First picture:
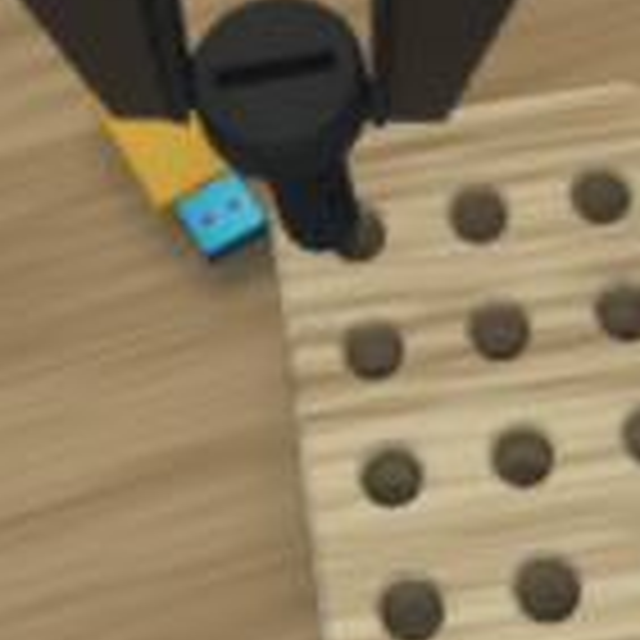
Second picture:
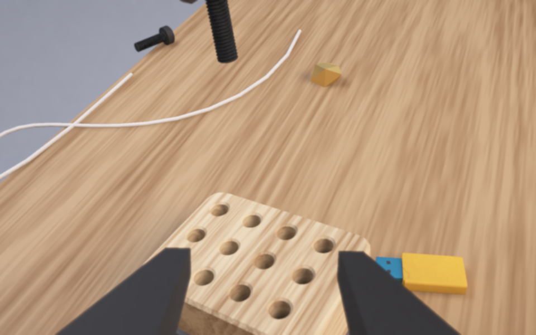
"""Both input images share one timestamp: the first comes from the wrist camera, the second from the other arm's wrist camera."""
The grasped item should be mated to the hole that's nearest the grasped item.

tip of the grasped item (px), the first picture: (321, 217)
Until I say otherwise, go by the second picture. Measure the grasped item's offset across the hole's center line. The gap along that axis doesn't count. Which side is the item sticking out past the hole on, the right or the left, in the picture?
right
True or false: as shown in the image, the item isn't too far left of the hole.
True
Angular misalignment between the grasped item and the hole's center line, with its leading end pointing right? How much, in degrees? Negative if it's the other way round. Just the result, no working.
0
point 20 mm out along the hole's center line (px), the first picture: (382, 431)
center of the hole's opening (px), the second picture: (251, 219)
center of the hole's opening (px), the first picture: (391, 475)
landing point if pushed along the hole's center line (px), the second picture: (258, 219)
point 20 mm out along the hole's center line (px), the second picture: (244, 186)
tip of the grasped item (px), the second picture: (227, 59)
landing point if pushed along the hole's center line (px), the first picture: (378, 459)
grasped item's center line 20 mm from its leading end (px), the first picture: (294, 132)
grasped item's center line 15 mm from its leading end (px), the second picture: (220, 19)
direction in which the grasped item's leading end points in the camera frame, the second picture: [0.14, 0.81, 0.57]
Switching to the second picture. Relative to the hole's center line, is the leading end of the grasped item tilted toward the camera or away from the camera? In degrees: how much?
toward, 2°
